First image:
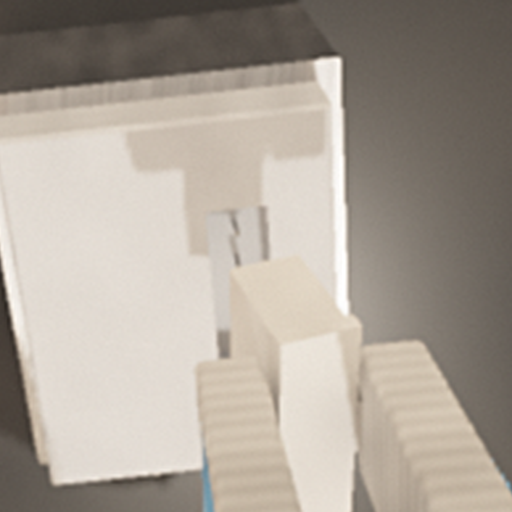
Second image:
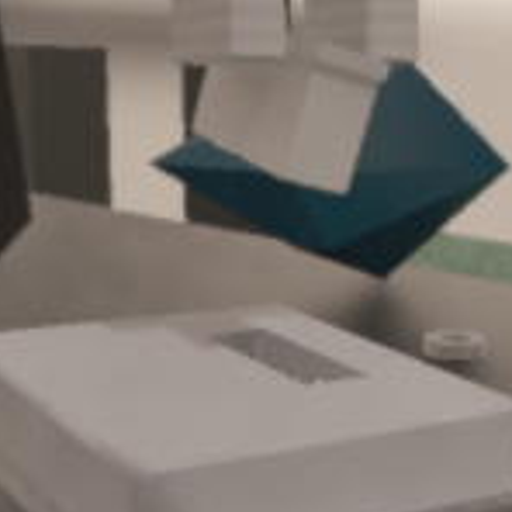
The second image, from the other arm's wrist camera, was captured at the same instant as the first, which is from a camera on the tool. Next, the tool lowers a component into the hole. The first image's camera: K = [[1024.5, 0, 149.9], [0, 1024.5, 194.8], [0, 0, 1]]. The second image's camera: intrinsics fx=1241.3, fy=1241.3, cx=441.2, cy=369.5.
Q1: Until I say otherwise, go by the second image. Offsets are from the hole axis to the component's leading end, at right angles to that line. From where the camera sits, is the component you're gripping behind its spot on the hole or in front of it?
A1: Behind
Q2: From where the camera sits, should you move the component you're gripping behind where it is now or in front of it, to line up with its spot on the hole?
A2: In front
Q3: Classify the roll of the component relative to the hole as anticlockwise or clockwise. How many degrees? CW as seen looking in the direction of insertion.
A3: Clockwise, 1°
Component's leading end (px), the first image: (263, 351)
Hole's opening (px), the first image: (242, 294)
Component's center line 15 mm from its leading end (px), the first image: (315, 434)
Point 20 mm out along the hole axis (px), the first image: (261, 372)
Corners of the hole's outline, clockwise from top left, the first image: (205, 212), (267, 205), (277, 369), (219, 375)
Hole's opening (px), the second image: (283, 354)
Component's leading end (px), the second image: (264, 161)
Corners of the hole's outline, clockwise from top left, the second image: (203, 335), (264, 328), (371, 376), (305, 385)
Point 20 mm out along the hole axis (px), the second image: (283, 192)
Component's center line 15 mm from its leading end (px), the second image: (298, 40)
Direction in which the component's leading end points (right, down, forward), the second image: [-0.30, 0.93, 0.21]
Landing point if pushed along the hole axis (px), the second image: (264, 345)
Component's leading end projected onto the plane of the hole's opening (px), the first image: (240, 262)
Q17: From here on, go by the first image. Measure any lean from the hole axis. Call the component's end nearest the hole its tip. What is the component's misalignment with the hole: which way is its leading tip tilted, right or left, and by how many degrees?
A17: Left, 13 degrees
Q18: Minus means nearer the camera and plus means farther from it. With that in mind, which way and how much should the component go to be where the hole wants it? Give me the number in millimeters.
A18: +5.0 mm
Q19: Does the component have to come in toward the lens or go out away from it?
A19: out
